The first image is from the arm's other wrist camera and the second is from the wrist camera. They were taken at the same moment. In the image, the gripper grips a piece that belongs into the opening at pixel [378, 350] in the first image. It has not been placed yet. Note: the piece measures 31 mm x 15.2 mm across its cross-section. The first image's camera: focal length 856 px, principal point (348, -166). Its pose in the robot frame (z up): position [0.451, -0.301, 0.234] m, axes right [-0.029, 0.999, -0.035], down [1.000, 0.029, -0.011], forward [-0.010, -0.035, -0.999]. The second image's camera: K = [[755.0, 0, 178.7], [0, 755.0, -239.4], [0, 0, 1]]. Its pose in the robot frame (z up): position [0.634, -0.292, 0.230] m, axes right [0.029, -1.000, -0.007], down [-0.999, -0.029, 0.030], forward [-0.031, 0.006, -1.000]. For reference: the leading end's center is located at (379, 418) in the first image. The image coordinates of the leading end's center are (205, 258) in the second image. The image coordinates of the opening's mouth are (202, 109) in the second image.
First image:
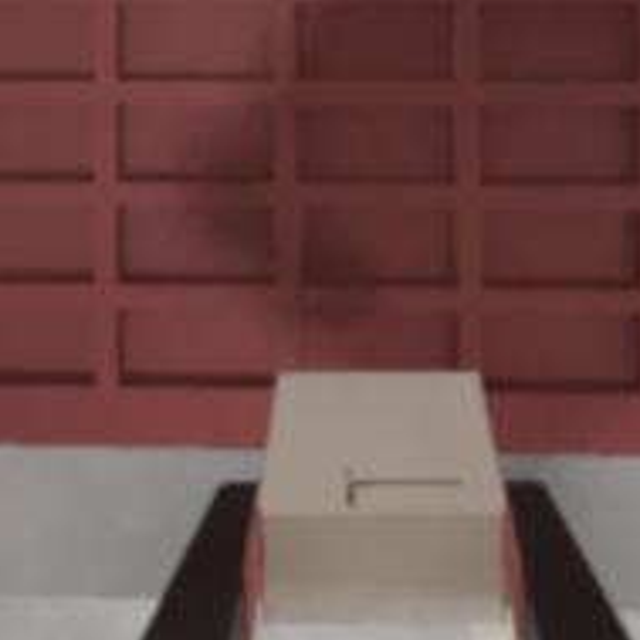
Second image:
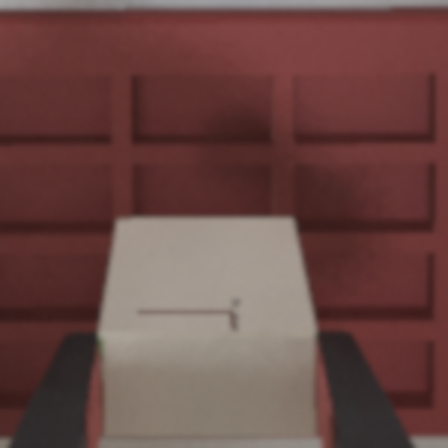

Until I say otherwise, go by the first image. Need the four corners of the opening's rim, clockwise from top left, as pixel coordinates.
(297, 309), (458, 311), (459, 392), (298, 390)

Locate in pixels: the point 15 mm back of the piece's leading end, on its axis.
(381, 492)

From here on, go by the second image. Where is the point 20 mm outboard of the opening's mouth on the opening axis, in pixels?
(204, 159)

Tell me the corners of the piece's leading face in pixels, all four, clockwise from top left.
(121, 220), (288, 218), (290, 296), (123, 297)

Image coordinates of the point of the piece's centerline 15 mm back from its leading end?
(207, 321)

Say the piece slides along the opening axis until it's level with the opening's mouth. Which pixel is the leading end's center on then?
(201, 152)

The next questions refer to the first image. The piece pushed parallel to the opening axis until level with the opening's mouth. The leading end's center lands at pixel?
(379, 301)

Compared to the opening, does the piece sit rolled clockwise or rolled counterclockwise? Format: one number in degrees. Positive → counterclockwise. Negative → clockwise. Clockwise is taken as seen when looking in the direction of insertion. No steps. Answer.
+0.8

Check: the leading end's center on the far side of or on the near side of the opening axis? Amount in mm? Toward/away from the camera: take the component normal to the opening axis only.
9.7 mm to the near side

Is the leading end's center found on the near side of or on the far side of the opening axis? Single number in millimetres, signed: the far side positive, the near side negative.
-9.7

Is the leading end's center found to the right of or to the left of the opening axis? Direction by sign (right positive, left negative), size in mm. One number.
+0.2

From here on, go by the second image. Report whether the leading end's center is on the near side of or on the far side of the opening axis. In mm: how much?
9.7 mm to the far side

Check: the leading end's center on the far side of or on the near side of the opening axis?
far side
